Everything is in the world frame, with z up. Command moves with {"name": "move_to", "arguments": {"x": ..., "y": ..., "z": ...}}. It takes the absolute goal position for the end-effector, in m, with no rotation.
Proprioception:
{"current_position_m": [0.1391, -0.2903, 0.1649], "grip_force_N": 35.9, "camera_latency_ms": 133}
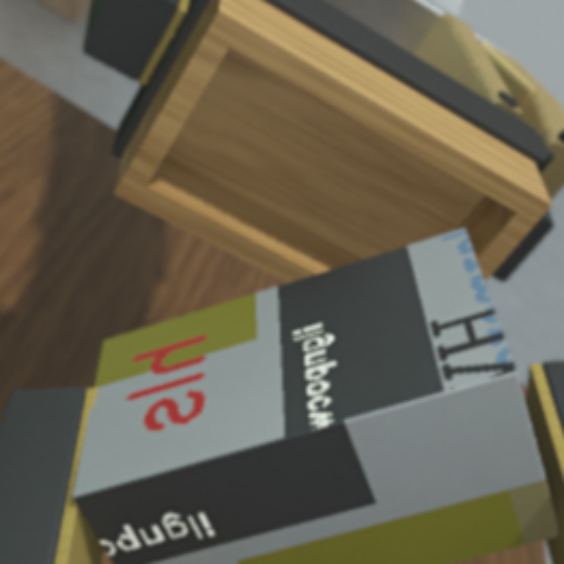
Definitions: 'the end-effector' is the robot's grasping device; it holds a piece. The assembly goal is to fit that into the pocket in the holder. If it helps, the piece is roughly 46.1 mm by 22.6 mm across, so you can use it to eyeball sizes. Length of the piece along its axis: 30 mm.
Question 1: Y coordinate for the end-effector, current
-0.2903 m
